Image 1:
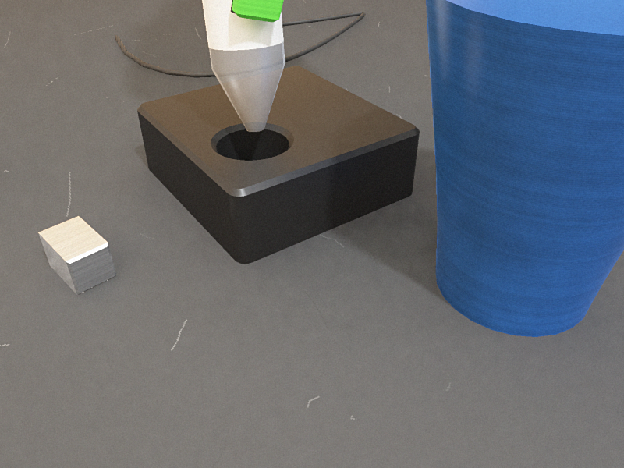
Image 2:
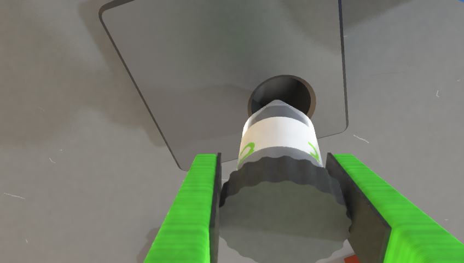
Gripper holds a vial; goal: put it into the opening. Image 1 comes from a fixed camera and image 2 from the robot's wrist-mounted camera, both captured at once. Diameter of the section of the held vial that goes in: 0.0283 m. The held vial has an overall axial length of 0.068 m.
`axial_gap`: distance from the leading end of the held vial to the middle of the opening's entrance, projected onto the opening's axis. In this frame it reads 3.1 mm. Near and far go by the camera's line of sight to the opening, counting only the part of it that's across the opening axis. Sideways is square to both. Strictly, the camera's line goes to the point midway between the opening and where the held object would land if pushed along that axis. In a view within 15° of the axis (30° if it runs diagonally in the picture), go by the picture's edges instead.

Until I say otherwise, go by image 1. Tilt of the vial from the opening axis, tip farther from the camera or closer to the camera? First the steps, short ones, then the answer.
If it were straight, the vial would be seen about 64° from end-on
It's seen about 73° from end-on
Its rear end leans 73 - 64 = 9° farther from the camera, so its tip points closer to the camera
Answer: closer
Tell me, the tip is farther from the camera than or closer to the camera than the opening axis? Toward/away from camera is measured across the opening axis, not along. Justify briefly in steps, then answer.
Image 1: tip at (255, 129), opening at (252, 140)
Image 2: tip at (276, 106), opening at (281, 107)
Let g be the gap along the axis, d the offset away from image 1's camera, and s the offset to the right in image 1
s ≈ 1.6 mm
In image 1 it looks 4.4 mm out along the axis: 0.89 g + 0.45 d = 4.4
In image 2 it looks -1.9 mm across the axis (right is positive): -0.8 d + 0.6 s = -1.9
Solving: g = 3.1 mm, d = 3.6 mm
Answer: farther
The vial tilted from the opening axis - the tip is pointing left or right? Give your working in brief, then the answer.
Tip at (255, 129)
30 mm back along its center line: (247, 53)
If it were straight, that would be at (250, 56)
The difference has a component of 3.3 px left
At about 2.65 px/mm, that's 3.3 / 2.65 = 1.2 mm
Its rear end leans asin(1.2 / 30) = 2° that way, so its tip points right
Answer: right
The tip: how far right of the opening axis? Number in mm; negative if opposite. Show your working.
Tip at (255, 129), opening at (252, 140)
Gap along the axis ≈ 3.1 mm
Pushed straight in, it lands at (256, 136)
Its miss has a component of 3.8 px right
Scale that way ≈ 2.47 px/mm
Offset = 3.8 / 2.47 = 1.5 mm
Answer: 1.5
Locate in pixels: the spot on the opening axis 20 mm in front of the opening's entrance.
(249, 93)
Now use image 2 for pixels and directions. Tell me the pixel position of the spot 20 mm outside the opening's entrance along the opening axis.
(290, 129)
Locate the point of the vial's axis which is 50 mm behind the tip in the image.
(279, 180)
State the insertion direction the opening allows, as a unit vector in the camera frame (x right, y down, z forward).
[-0.04, -0.55, 0.83]
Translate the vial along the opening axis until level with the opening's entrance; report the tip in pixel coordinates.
(275, 103)
